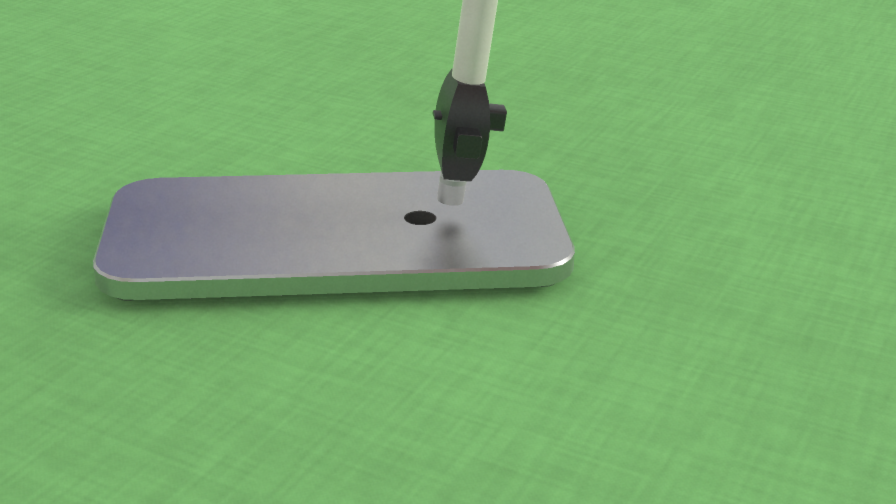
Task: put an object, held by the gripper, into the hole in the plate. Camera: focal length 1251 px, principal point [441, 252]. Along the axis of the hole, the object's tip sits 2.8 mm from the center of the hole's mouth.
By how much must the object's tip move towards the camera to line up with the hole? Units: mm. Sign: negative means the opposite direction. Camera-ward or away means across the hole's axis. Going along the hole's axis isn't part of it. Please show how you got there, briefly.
Lower end at [450, 200], hole at [420, 217]
Gap along the axis ≈ 2.8 mm
Pushed straight in, it lands at [449, 215]
Its miss has a component of 3.2 px away from the camera
Scale that way ≈ 2.62 px/mm
Offset = 3.2 / 2.62 = 1.2 mm
Final answer: 1.2

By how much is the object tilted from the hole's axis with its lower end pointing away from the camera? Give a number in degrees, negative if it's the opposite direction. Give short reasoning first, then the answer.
If it were straight, the object would be seen about 65° from end-on
It's seen about 68° from end-on
Its top leans 68 - 65 = 3° away from the camera, so its lower end points towards the camera
Final answer: -3

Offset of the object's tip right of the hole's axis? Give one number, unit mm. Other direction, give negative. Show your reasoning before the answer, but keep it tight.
Lower end at [450, 200], hole at [420, 217]
Gap along the axis ≈ 2.8 mm
Pushed straight in, it lands at [449, 215]
Its miss has a component of 29.3 px right
Scale that way ≈ 5.93 px/mm
Offset = 29.3 / 5.93 = 4.9 mm
Final answer: 4.9

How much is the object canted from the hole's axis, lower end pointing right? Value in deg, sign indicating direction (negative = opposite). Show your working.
Lower end at [450, 200]
30 mm back along its center line: [476, 26]
If it were straight, that would be at [454, 27]
The difference has a component of 21.9 px right
At about 6.35 px/mm, that's 21.9 / 6.35 = 3.4 mm
Its top leans asin(3.4 / 30) = 7° that way, so its lower end points left
Final answer: -7
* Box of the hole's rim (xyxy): [404, 211, 435, 224]
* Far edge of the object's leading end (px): [449, 195]
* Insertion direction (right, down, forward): [-0.02, 0.88, 0.47]
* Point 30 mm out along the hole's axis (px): [422, 46]
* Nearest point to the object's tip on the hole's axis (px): [420, 202]
